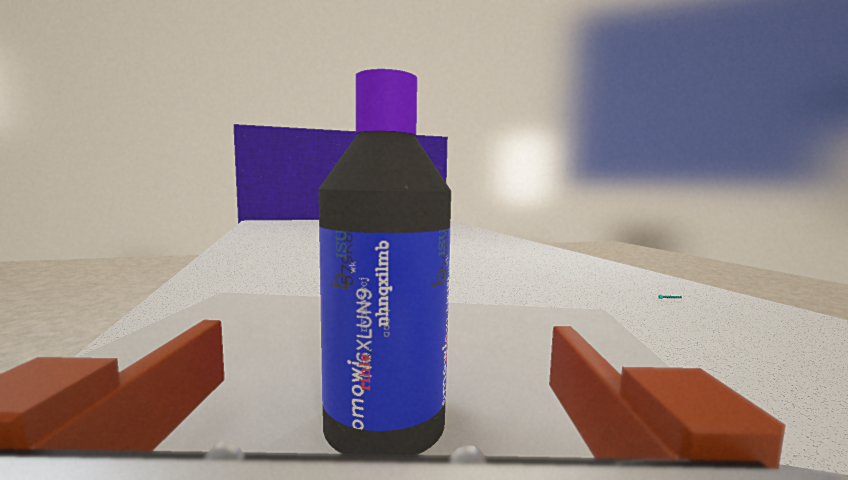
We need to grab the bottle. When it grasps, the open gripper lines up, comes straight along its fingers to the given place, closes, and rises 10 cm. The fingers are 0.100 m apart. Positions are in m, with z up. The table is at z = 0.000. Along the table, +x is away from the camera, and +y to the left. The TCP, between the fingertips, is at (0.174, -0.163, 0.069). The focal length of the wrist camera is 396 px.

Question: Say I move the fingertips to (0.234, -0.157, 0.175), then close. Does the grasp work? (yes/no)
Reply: no

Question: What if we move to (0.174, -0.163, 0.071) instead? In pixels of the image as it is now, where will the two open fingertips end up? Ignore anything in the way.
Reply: (225, 344) and (549, 350)

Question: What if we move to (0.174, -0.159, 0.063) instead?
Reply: (213, 368) and (535, 373)

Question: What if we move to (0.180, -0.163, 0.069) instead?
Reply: (233, 342) and (544, 347)

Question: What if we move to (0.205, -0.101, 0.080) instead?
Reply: (99, 286) and (362, 290)
